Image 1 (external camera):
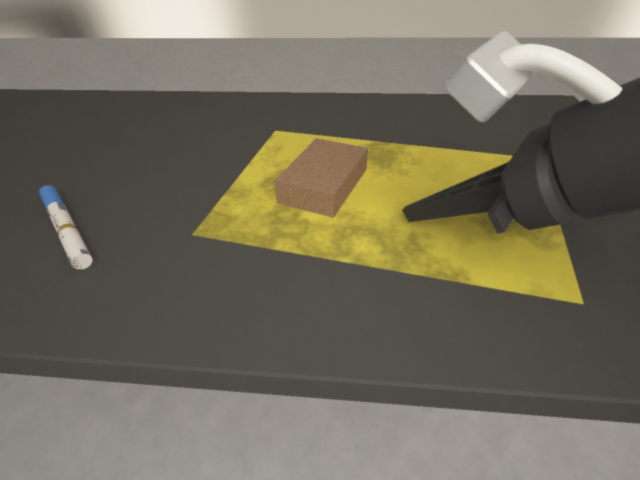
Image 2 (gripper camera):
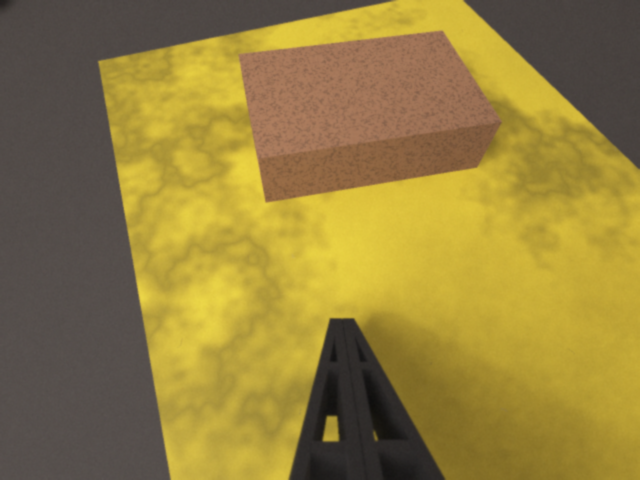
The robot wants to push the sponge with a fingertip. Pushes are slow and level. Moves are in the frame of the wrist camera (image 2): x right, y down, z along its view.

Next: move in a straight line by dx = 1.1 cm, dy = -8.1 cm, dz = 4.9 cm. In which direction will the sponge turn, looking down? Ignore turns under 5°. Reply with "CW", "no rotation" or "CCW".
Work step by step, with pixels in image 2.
The push goes from (341, 336) to (360, 129).
In image 2, it goes mostly up.
The center of mass is at (359, 111).
The push's line passes through the center of mass.
Pushing up, through the center of mass, slides it with almost no turn.
Answer: no rotation
